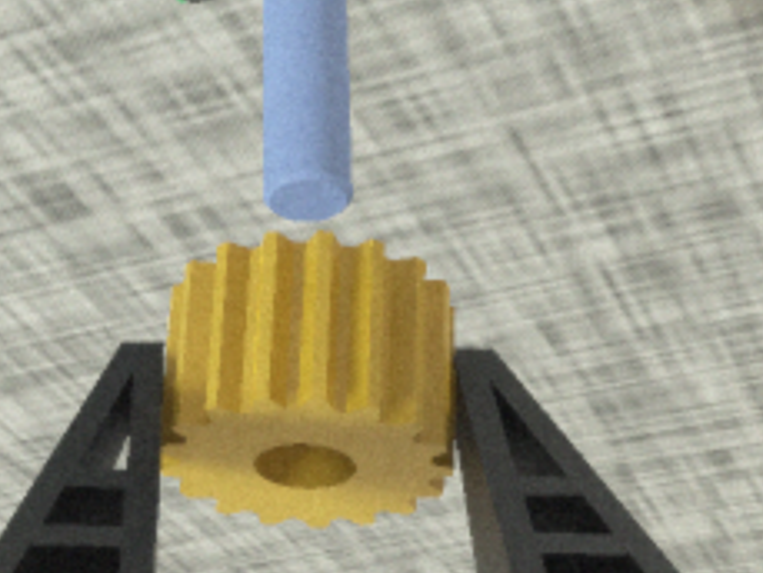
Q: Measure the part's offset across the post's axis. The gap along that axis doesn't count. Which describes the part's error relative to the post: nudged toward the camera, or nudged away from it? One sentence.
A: It's nudged toward the camera.
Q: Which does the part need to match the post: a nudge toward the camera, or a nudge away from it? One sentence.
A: It needs a nudge away from the camera.
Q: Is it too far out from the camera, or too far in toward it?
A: Too far in toward the camera, 5 mm.
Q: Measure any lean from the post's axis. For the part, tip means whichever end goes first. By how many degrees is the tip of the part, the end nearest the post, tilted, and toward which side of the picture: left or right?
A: 3° to the right
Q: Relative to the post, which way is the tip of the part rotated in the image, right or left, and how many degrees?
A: Right, 3 degrees
